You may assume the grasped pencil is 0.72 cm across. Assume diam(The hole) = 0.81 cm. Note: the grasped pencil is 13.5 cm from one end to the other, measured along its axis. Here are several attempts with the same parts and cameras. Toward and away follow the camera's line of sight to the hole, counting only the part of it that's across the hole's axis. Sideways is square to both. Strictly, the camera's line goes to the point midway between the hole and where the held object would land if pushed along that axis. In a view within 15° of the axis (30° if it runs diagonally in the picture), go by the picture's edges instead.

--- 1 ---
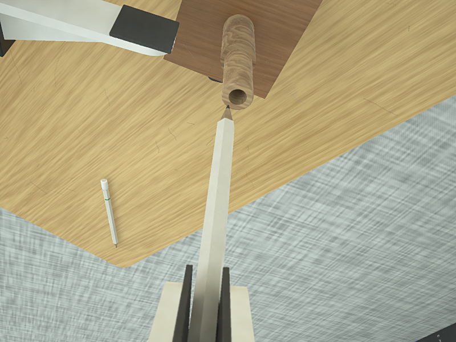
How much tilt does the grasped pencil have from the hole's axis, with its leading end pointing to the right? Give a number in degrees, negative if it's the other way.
2

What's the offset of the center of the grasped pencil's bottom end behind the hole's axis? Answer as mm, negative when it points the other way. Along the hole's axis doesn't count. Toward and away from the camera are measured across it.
-1.8

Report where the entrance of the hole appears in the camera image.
(237, 97)

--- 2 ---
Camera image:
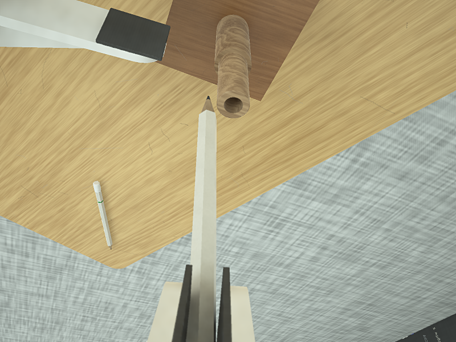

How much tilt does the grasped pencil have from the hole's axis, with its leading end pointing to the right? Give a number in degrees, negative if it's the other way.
-2

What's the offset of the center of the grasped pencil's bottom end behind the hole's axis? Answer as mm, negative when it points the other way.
-4.0

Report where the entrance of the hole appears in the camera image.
(233, 105)

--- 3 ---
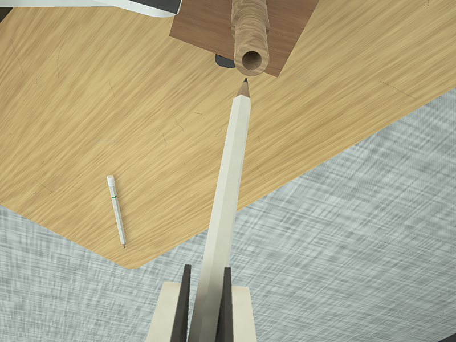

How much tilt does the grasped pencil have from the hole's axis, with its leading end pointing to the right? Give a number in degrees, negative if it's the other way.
7

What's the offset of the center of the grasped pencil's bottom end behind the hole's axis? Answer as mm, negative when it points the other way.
3.0

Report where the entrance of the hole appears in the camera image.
(251, 60)

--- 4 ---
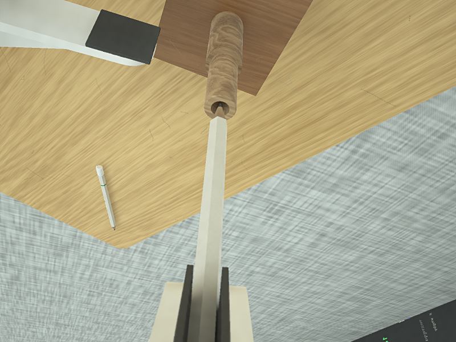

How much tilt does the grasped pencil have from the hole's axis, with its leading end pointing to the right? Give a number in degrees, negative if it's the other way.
0

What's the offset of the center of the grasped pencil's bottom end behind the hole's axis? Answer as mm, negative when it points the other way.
-3.9

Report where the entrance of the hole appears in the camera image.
(220, 108)

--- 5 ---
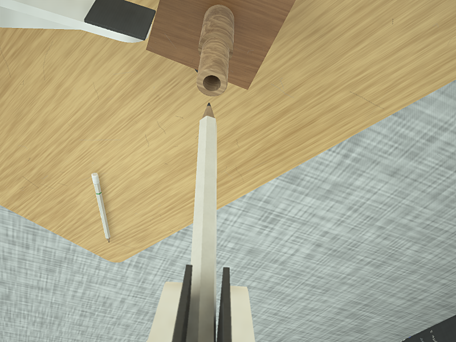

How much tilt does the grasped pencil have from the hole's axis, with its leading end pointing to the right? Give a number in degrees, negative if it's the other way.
-3

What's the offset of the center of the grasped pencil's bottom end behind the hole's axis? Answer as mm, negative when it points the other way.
0.1

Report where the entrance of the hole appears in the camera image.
(211, 83)

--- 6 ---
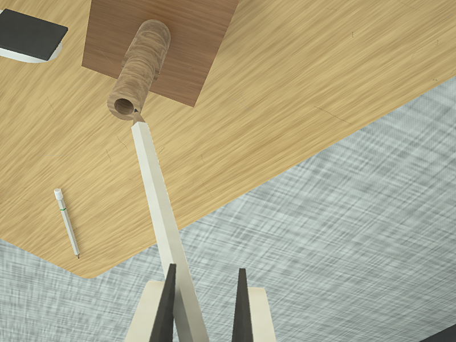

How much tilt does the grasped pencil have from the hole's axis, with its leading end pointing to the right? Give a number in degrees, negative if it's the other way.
-18

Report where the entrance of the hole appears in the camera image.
(124, 106)

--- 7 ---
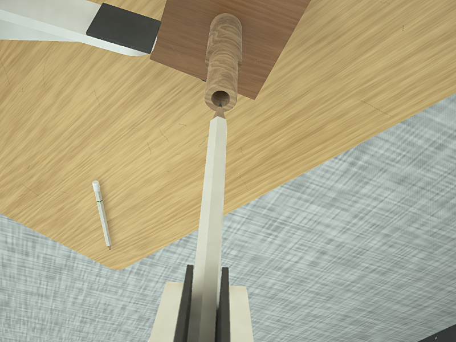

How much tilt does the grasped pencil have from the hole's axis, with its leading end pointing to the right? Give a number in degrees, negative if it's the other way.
0

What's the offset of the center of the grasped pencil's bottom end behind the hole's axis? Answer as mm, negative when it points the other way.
0.0

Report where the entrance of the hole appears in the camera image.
(220, 98)
